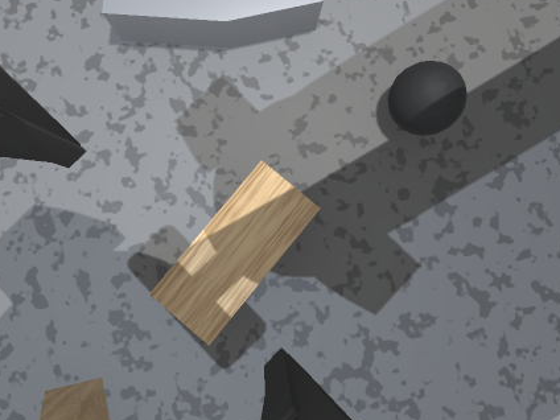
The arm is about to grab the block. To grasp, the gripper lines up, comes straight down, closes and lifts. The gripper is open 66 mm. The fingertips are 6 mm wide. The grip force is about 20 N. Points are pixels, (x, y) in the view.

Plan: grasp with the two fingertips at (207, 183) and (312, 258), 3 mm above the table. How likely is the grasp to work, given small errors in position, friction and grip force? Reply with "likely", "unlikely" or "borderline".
likely
